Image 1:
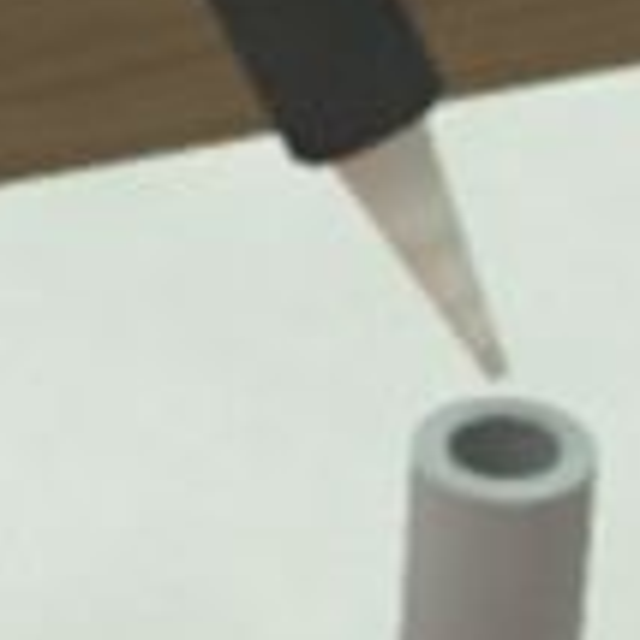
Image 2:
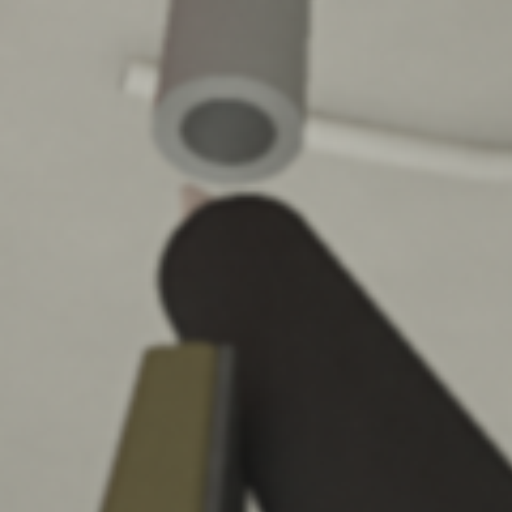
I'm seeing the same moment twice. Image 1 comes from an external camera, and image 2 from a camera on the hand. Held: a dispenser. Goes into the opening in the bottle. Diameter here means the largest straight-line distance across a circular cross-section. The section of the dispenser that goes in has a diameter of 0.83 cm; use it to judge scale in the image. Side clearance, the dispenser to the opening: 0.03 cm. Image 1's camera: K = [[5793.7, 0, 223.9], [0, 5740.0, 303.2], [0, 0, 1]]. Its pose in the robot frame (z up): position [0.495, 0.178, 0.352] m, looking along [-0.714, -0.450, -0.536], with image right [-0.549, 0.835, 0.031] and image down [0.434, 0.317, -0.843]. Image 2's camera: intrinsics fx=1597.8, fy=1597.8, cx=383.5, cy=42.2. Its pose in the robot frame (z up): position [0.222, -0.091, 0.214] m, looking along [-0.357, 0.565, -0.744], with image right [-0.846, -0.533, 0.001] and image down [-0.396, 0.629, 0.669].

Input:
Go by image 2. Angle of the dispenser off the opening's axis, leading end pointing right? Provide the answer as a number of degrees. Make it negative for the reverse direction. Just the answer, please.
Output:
-13
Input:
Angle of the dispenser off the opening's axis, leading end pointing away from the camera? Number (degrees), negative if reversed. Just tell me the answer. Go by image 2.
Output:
32
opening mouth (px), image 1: (504, 447)
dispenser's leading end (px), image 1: (500, 378)
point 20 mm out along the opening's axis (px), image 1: (519, 221)
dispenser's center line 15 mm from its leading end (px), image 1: (409, 201)
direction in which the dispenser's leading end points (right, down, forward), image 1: [0.45, 0.87, 0.19]
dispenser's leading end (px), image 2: (188, 192)
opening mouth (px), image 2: (228, 132)
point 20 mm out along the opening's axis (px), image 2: (210, 306)
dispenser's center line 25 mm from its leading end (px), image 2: (250, 288)
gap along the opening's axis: 8.1 mm
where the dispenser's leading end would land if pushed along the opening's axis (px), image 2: (196, 126)
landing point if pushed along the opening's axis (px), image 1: (494, 468)
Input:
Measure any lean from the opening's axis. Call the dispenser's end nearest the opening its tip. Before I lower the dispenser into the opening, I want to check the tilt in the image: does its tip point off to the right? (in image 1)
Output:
Yes
